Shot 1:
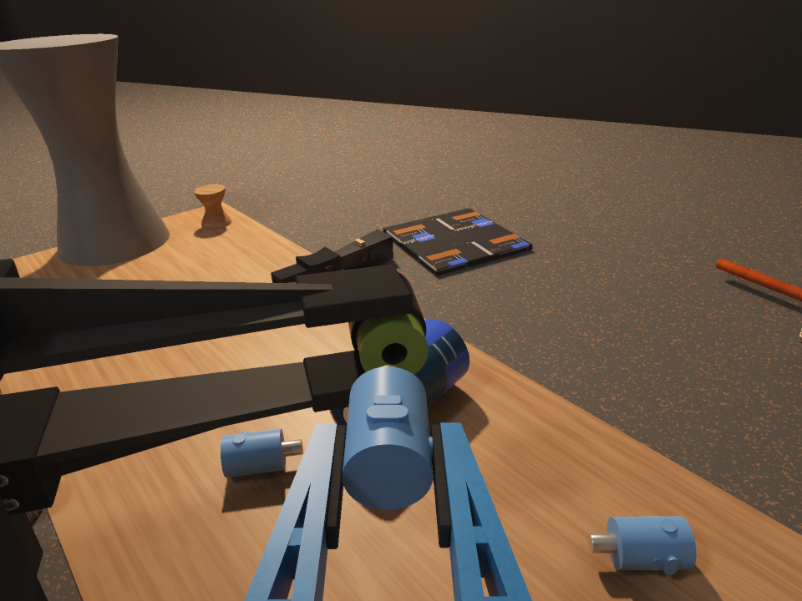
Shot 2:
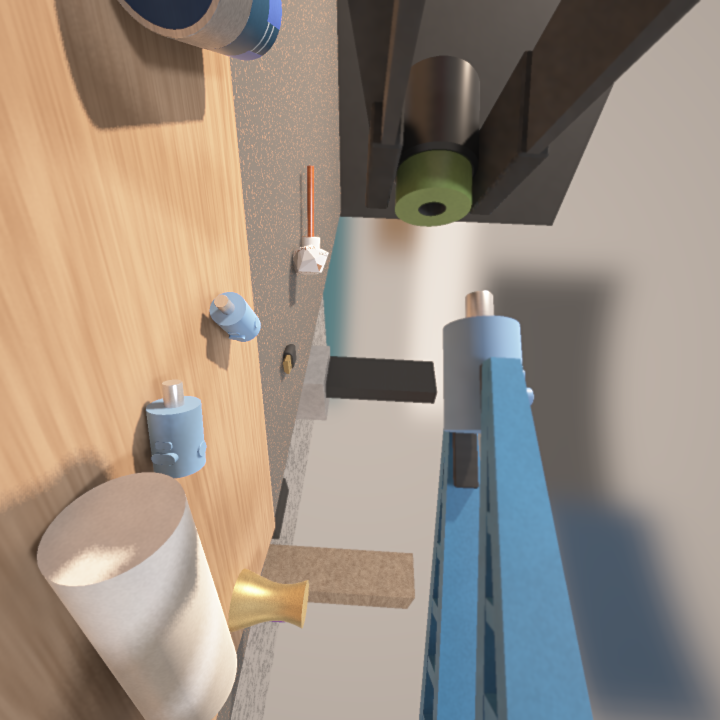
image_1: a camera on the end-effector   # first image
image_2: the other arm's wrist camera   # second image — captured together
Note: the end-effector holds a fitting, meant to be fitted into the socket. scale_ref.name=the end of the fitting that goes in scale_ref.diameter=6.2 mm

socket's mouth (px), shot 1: (394, 353)
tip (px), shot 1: (388, 375)
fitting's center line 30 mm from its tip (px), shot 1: (387, 474)
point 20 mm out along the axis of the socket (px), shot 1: (407, 400)
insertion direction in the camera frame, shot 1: [-0.16, -0.48, 0.86]
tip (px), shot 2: (478, 296)
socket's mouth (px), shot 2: (432, 209)
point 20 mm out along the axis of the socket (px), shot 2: (429, 286)
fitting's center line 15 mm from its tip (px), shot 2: (480, 358)
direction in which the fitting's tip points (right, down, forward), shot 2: [0.05, -0.97, 0.23]
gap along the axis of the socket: 0.0233 m
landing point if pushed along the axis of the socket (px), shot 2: (480, 200)
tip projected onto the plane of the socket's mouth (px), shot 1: (375, 322)

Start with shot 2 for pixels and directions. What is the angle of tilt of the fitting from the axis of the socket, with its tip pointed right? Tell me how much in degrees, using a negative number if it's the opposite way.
-2

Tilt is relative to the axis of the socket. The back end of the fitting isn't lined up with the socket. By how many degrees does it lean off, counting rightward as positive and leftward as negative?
+2°

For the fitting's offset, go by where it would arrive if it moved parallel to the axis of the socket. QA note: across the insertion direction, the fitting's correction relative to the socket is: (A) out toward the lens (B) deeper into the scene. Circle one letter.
B

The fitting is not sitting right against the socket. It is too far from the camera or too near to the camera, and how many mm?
Too near to the camera, by 2.0 mm.

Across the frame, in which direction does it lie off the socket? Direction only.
right

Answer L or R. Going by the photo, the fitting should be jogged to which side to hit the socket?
L

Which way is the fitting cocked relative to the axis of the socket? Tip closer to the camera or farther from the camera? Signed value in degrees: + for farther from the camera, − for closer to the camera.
8
